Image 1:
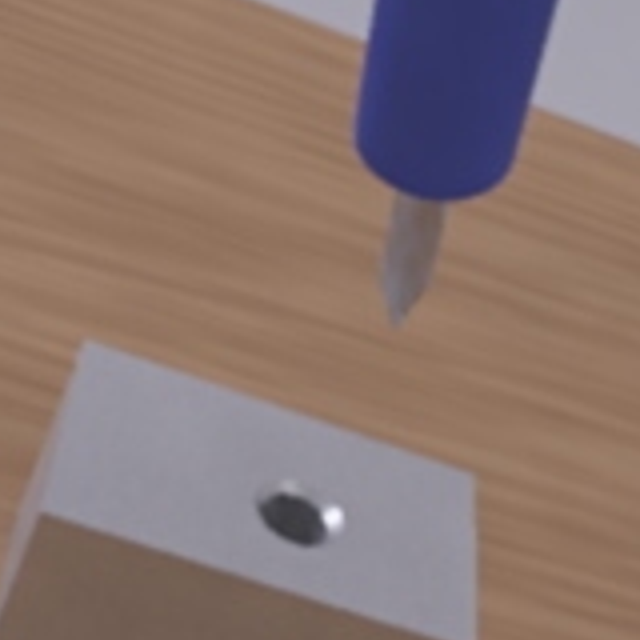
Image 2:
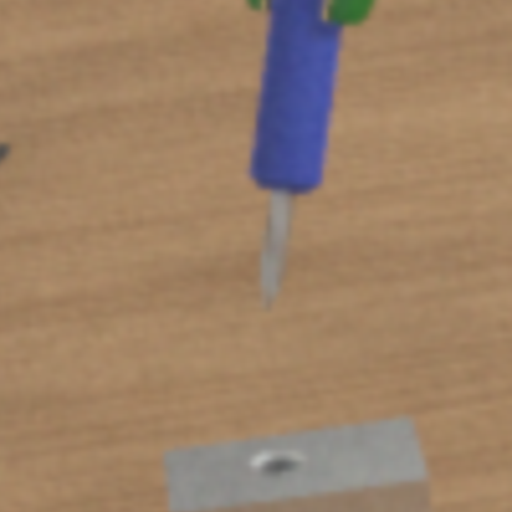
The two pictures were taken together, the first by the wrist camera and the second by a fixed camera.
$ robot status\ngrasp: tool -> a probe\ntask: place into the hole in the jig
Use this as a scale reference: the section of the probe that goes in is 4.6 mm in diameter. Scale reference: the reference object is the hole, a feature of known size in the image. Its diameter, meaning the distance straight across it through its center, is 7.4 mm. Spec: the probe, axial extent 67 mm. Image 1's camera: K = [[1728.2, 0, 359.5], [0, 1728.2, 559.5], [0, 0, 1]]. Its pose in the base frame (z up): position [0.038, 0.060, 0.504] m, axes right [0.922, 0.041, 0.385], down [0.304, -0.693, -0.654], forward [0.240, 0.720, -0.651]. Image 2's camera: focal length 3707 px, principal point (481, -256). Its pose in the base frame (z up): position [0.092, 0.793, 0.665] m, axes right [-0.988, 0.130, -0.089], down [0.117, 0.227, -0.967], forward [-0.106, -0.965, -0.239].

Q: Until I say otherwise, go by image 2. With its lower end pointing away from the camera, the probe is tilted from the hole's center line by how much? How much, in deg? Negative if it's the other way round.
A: -16
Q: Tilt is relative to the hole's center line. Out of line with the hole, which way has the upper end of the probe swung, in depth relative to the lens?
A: Away from the lens
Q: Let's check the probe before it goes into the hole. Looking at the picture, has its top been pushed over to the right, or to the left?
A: Right
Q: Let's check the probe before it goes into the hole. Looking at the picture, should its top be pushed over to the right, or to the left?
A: Left
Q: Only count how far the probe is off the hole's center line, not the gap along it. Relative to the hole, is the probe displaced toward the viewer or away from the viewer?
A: Away from the viewer
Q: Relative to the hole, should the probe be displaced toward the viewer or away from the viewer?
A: Toward the viewer
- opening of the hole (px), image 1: (298, 513)
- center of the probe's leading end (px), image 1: (394, 325)
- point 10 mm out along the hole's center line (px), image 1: (335, 443)
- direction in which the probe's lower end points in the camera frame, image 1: [-0.12, 0.51, 0.85]
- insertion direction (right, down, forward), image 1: [-0.39, 0.65, 0.65]
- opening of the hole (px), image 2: (278, 461)
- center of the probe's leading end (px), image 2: (267, 311)
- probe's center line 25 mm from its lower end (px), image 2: (286, 169)
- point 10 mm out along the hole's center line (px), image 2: (272, 409)
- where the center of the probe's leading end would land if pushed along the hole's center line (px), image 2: (283, 454)
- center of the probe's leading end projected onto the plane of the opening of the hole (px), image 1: (286, 527)
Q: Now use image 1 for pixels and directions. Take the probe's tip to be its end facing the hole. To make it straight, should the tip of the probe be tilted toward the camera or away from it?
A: The tip should be tilted 19° toward the camera.
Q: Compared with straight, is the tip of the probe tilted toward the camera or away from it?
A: The tip is tilted 19° away from the camera.
